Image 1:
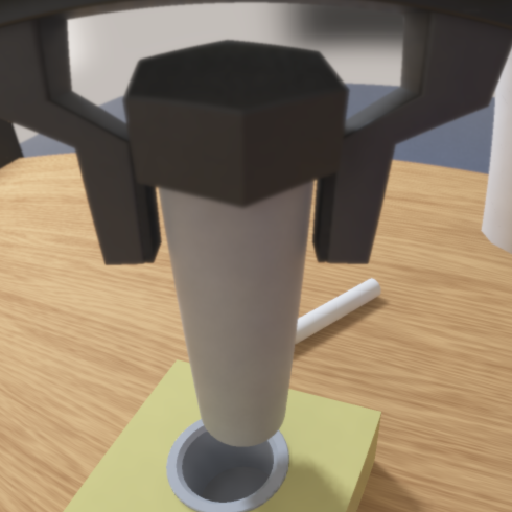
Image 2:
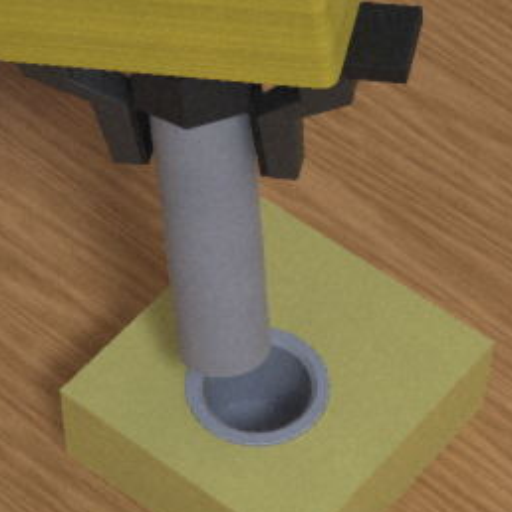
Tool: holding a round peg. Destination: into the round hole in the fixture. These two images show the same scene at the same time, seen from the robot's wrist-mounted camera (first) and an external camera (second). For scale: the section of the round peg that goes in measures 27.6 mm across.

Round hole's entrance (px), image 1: (226, 458)
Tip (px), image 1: (242, 407)
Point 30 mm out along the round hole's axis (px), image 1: (209, 405)
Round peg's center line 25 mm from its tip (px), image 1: (241, 363)
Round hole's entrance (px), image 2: (257, 383)
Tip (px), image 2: (224, 346)
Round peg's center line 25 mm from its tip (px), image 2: (217, 280)
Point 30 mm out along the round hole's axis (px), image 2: (258, 324)
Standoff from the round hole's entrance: 22 mm
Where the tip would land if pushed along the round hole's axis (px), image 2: (224, 389)
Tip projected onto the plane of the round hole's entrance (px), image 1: (251, 446)

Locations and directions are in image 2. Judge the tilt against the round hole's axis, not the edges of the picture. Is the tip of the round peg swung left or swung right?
It's swung right.

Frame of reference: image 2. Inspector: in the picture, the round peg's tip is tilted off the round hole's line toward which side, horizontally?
Right

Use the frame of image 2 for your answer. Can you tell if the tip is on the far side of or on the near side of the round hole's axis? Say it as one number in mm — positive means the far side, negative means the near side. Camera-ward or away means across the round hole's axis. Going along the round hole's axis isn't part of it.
-2

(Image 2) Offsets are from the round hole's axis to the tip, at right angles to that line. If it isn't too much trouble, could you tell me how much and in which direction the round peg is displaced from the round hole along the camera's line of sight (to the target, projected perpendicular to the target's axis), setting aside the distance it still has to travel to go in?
2 mm toward the camera

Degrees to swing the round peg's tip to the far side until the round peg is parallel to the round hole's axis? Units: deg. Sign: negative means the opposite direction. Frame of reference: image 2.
13

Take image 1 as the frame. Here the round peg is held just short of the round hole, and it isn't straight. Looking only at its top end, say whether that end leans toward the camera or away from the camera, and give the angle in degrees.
Toward the camera, 13°

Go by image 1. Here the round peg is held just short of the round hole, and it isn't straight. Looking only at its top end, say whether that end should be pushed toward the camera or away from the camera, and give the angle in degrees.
Away from the camera, 13°
